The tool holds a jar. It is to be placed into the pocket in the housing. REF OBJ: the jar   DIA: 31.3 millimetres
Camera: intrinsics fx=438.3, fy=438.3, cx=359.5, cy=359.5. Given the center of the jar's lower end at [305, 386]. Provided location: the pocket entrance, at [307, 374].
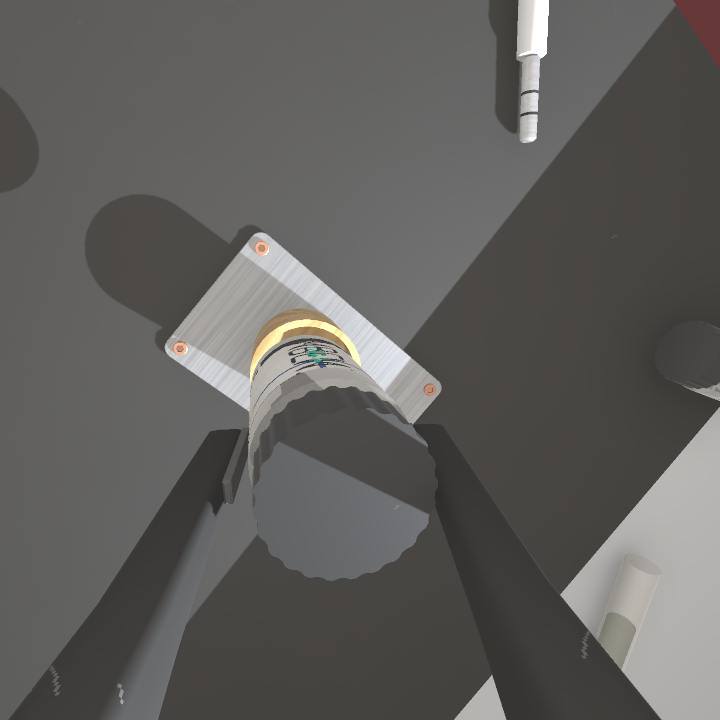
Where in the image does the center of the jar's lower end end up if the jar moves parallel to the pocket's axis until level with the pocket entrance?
[300, 367]
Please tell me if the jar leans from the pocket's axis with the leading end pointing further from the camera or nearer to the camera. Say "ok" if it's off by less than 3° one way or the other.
ok
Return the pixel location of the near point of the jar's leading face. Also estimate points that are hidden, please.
[292, 342]
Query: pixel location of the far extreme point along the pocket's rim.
[320, 417]
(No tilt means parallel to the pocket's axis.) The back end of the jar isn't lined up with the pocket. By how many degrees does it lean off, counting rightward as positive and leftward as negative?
+2°
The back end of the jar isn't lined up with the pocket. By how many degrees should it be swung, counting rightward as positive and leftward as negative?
-2°
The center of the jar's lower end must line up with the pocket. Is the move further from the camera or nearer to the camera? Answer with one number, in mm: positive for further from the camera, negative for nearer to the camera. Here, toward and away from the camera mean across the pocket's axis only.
3
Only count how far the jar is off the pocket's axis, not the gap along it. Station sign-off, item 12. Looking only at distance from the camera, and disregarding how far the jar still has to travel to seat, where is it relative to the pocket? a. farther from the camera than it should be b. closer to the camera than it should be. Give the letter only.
b
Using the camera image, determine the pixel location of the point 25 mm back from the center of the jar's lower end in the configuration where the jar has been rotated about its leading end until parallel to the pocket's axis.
[313, 416]
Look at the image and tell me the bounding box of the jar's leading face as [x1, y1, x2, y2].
[258, 340, 350, 429]
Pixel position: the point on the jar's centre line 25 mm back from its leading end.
[316, 414]
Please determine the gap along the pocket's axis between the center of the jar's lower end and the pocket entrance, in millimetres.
22
